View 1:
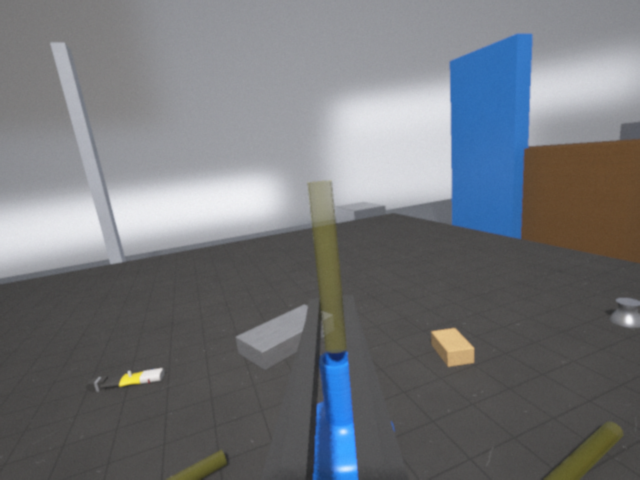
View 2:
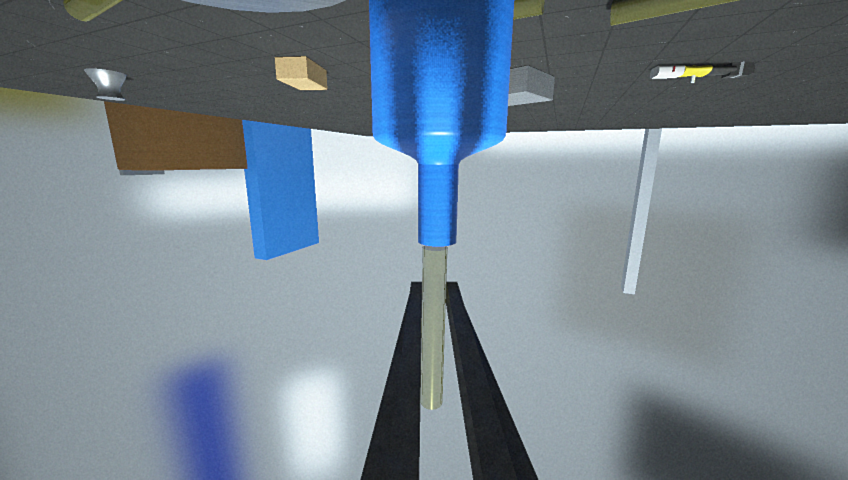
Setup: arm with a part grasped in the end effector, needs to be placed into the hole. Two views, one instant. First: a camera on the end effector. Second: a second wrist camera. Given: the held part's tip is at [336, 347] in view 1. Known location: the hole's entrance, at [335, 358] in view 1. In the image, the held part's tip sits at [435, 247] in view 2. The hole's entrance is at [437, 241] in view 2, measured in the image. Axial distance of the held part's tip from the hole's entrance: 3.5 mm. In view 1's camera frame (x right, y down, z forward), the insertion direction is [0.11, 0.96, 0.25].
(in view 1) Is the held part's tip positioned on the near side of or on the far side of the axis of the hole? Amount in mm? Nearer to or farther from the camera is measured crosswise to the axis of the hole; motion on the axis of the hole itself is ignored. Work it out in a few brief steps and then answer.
View 1: leading end at [336, 347], hole at [335, 358]
View 2: leading end at [435, 247], hole at [437, 241]
Let g be the gap along the axis, d the offset away from view 1's camera, and s the offset to the right in view 1
s ≈ 0.9 mm
In view 1 it looks 5.2 mm out along the axis: 0.85 g + 0.53 d = 5.2
In view 2 it looks 2.5 mm out along the axis: 0.97 g - 0.24 d = 2.5
Solving: g = 3.6 mm, d = 4.1 mm
Final answer: 4.1 mm to the far side
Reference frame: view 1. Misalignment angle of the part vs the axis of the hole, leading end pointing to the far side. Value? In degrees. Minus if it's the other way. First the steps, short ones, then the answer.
Leading end at [336, 347]
50 mm back along its center line: [325, 245]
If it were straight, that would be at [325, 245]
The difference has a component of 0.7 px to the far side
At about 0.56 px/mm, that's 0.7 / 0.56 = 1.2 mm
Its back end leans asin(1.2 / 50) = 1° that way, so its leading end points to the near side
Final answer: -1
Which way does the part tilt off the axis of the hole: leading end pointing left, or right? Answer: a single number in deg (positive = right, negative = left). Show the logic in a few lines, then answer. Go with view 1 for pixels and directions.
Leading end at [336, 347]
50 mm back along its center line: [325, 245]
If it were straight, that would be at [325, 245]
The difference has a component of 1.0 px right
At about 2.26 px/mm, that's 1.0 / 2.26 = 0.4 mm
Its back end leans asin(0.4 / 50) = 0° that way
Final answer: 0
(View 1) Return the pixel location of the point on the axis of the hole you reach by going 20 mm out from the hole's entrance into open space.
[331, 319]
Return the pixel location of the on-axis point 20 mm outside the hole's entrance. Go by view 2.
[436, 287]
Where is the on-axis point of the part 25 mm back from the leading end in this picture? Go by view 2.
[433, 301]
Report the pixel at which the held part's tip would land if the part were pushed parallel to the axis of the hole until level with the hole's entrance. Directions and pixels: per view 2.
[435, 239]
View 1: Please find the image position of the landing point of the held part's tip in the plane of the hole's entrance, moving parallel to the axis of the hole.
[336, 353]
